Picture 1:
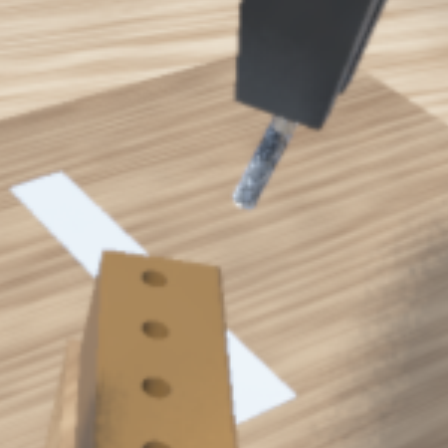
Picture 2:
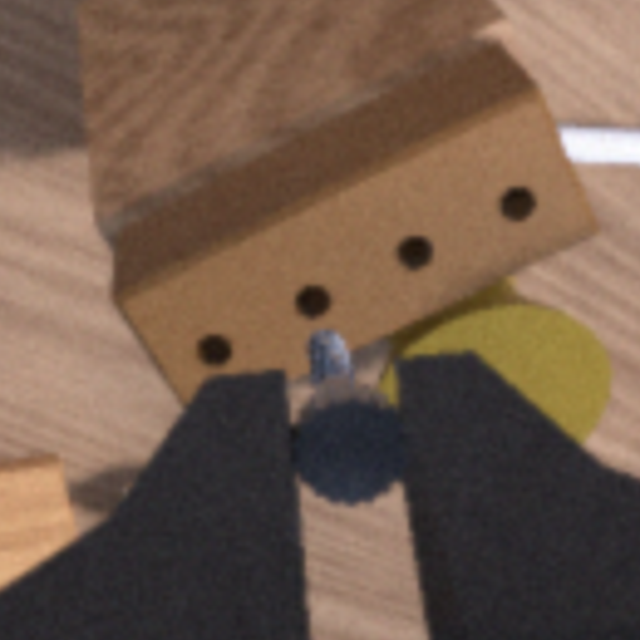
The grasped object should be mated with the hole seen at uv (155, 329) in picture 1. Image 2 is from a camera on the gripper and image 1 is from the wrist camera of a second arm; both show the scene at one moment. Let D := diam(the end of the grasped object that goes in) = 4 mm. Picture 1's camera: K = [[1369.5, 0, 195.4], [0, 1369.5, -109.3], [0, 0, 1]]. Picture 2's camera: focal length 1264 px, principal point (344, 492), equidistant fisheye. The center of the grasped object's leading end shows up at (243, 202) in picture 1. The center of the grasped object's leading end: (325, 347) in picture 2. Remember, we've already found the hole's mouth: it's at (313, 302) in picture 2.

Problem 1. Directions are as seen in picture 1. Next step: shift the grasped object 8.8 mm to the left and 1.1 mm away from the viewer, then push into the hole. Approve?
No. Tilt the grasped object's tail end 11° to the left, pivoting on its tip. Then make that move, and guide it straight in.
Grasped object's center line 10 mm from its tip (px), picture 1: (269, 152)
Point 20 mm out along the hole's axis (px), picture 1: (180, 227)
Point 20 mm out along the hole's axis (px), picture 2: (329, 381)
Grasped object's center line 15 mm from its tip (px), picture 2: (337, 395)
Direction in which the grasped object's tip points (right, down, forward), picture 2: [-0.09, -0.40, 0.91]
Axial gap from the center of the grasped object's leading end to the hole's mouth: 28.2 mm
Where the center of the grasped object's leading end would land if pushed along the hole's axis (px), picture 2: (301, 238)
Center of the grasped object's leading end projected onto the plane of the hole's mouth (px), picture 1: (205, 347)
